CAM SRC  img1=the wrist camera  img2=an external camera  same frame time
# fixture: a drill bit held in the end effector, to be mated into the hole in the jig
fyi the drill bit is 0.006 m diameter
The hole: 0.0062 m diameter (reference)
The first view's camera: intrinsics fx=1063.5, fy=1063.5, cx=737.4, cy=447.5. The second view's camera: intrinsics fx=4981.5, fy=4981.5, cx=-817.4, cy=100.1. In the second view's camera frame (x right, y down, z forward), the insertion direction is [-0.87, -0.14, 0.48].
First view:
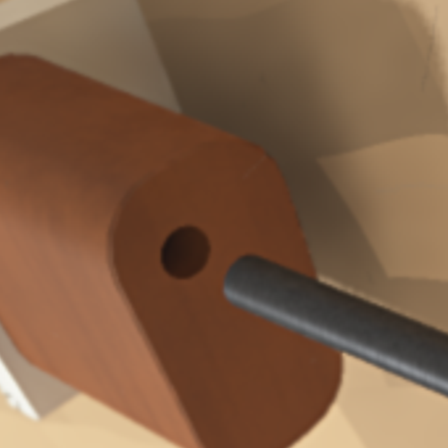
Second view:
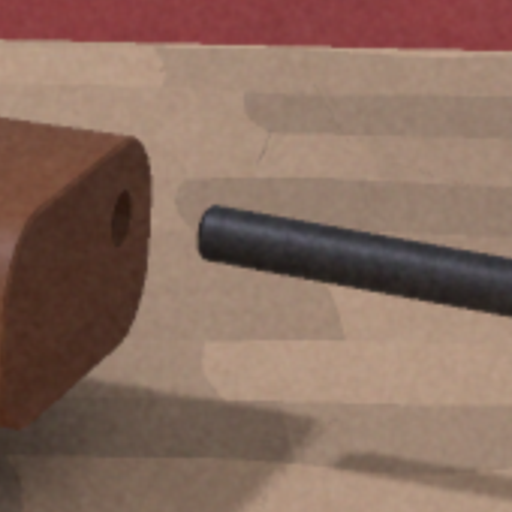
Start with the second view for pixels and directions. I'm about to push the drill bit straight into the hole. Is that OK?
Yes. It's lined up and straight, so push it straight in.

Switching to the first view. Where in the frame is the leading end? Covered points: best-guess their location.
(243, 279)

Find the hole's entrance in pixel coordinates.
(185, 252)

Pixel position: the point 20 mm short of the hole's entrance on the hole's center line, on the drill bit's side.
(316, 313)

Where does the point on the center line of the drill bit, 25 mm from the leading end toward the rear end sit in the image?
(423, 355)

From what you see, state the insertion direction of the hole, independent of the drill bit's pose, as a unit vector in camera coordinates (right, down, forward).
[-0.86, -0.38, 0.34]

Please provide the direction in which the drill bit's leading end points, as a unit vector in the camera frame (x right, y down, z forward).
[-0.87, -0.36, 0.33]

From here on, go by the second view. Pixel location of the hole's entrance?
(121, 218)

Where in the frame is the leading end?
(204, 231)

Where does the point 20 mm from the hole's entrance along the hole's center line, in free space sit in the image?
(305, 246)

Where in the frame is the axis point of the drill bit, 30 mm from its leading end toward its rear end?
(487, 283)

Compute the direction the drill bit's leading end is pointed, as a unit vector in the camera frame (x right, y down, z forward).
[-0.87, -0.16, 0.46]

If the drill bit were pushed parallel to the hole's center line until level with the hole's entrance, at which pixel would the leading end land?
(121, 218)

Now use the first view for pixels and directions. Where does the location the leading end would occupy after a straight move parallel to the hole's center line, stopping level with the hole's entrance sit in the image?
(186, 252)
